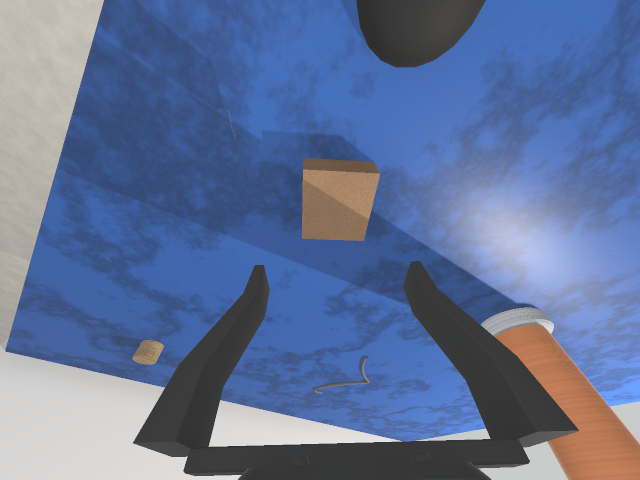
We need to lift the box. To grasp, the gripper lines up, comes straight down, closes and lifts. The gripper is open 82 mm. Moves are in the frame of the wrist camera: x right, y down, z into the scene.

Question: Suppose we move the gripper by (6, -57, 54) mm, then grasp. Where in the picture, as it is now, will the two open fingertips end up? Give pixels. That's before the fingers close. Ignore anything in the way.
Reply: (289, 197) and (389, 195)

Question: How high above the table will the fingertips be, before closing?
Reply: 9 mm

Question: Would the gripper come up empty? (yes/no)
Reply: no
